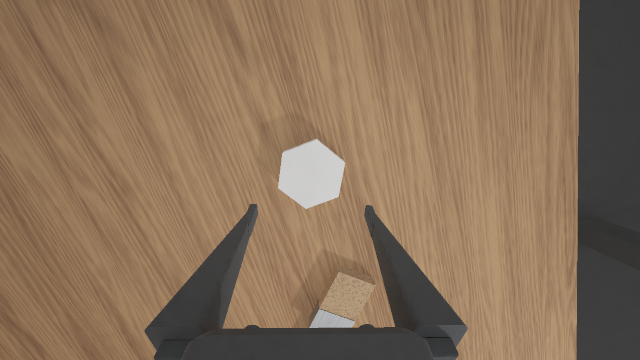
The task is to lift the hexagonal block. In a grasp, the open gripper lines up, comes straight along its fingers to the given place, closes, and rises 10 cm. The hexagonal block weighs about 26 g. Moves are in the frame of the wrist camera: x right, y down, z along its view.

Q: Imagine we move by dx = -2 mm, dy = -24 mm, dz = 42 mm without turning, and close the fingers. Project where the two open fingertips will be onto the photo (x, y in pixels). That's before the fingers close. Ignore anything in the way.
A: (268, 173) and (352, 175)

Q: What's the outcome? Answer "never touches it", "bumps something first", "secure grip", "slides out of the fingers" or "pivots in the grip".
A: secure grip

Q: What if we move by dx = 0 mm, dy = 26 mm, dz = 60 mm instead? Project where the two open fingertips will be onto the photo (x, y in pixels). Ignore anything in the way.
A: (275, 228) and (352, 229)

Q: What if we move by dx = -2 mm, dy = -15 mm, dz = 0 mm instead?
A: (254, 185) and (361, 187)

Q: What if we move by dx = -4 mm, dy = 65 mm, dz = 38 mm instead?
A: (266, 281) and (351, 281)

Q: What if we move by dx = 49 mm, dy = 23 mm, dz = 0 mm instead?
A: (332, 244) and (438, 244)

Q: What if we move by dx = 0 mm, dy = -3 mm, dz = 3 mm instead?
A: (258, 203) and (364, 204)

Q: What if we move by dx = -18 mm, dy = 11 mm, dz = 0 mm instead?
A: (230, 225) and (337, 226)

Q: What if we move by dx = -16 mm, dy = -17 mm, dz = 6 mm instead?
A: (236, 183) and (339, 184)
